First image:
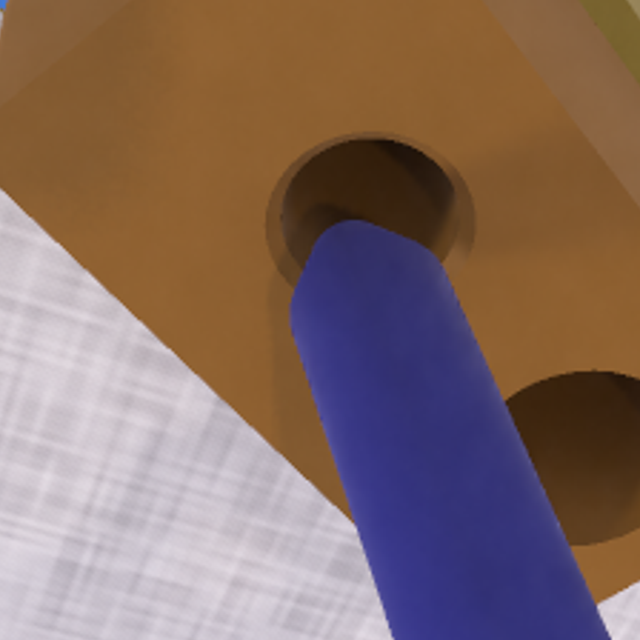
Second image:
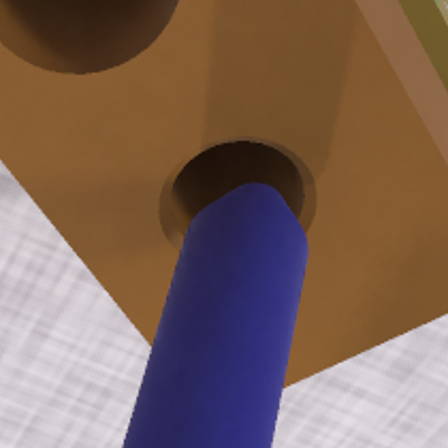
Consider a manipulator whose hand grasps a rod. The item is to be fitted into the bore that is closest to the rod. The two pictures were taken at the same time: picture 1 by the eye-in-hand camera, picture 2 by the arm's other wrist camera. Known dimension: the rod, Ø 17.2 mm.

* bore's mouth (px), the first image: (370, 228)
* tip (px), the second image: (255, 208)
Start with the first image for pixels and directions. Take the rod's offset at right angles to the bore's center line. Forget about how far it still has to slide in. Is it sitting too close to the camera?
No
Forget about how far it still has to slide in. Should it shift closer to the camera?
Yes
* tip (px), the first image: (350, 255)
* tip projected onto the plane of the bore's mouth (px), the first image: (349, 241)
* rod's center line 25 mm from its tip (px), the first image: (402, 389)
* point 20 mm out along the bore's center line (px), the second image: (243, 289)
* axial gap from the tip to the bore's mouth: 2.7 mm
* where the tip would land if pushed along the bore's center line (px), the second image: (254, 198)
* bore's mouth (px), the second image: (237, 206)
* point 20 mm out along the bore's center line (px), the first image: (377, 336)
